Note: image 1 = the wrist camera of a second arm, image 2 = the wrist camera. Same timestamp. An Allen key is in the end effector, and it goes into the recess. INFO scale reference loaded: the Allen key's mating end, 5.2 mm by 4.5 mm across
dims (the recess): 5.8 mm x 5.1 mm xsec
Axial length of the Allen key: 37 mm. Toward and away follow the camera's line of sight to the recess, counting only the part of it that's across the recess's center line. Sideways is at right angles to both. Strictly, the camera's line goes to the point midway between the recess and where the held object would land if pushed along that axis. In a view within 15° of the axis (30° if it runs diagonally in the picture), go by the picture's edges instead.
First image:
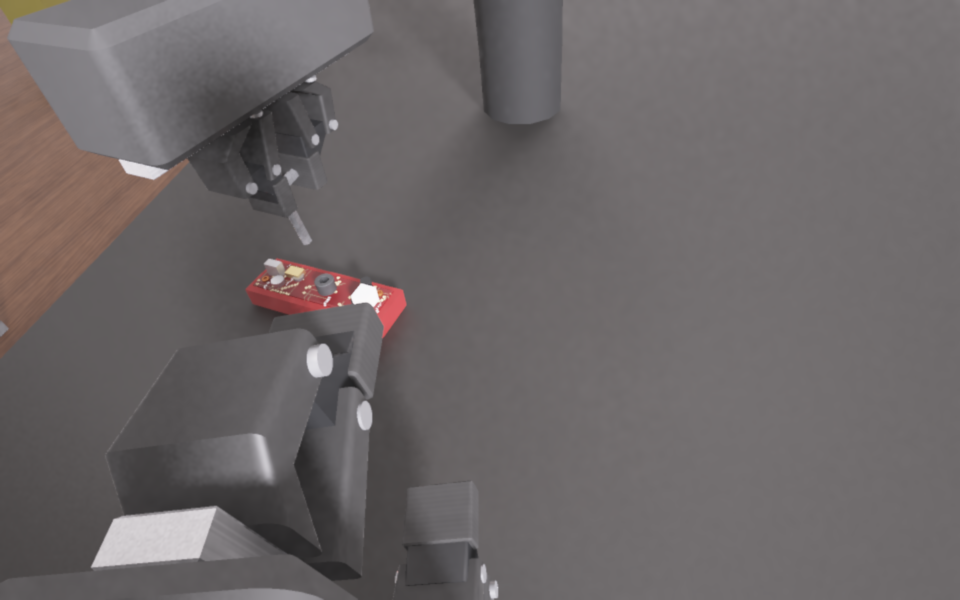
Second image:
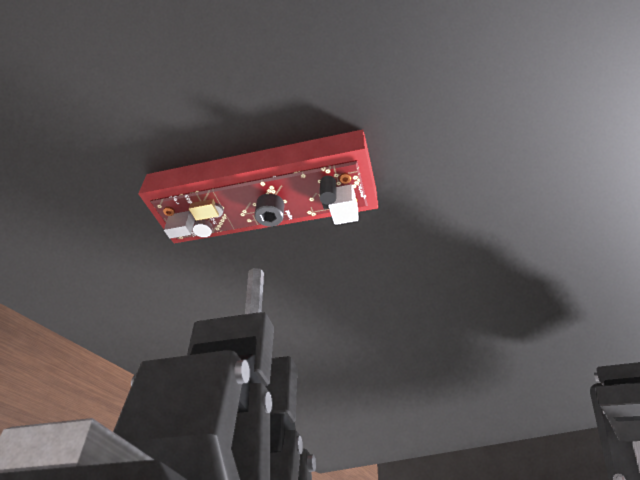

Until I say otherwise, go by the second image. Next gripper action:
Swing the Allen key's rear end 3° left and 7° closer to the camera, pivoting on its tip. Move the Allen key 1.8 mm right. Then guide it straight in.
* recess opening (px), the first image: (323, 279)
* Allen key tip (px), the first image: (307, 241)
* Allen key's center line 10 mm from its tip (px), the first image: (299, 227)
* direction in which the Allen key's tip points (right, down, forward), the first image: [0.12, 0.61, 0.78]
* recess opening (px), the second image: (268, 217)
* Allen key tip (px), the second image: (256, 271)
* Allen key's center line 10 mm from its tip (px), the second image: (254, 297)
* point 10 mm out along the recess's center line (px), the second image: (266, 236)
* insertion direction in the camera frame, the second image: [0.01, -0.73, 0.68]
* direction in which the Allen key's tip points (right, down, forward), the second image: [-0.02, -0.81, 0.58]
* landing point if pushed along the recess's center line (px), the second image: (263, 217)
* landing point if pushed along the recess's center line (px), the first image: (321, 278)
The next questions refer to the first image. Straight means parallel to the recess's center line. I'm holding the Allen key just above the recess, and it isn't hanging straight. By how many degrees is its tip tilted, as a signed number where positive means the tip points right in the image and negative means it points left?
6°
